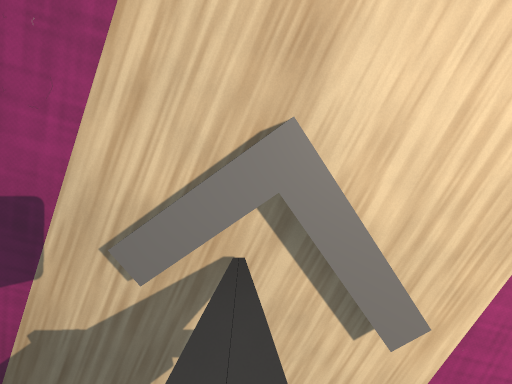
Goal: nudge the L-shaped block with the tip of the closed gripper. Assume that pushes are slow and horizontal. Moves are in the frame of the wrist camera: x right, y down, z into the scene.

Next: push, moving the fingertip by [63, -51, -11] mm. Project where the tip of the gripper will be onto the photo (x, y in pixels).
[360, 170]

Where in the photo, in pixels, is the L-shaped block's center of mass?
[285, 231]

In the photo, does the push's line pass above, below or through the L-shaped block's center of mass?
Through it

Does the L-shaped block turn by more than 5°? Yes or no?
No
